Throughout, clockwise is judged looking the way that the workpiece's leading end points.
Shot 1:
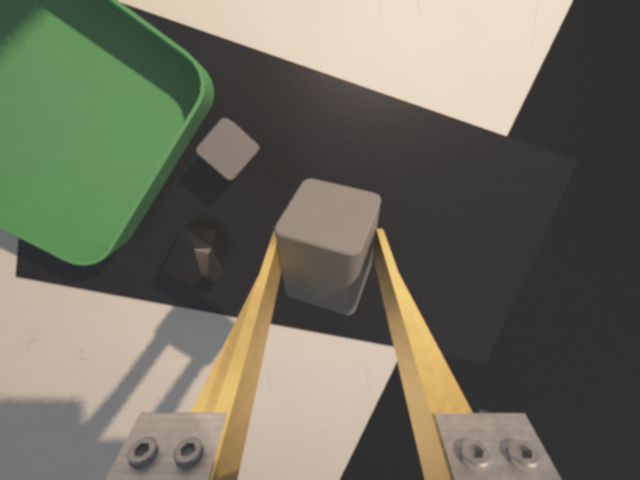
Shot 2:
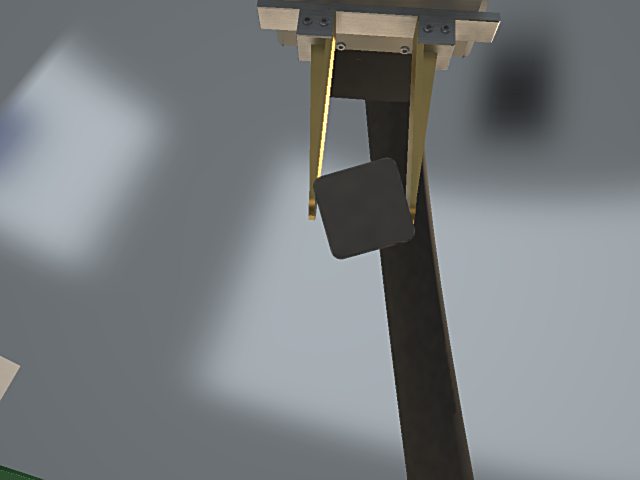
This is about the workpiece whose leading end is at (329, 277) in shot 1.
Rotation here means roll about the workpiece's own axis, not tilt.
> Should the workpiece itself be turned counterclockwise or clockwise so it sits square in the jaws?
Counterclockwise
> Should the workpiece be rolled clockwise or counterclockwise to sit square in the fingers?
Counterclockwise
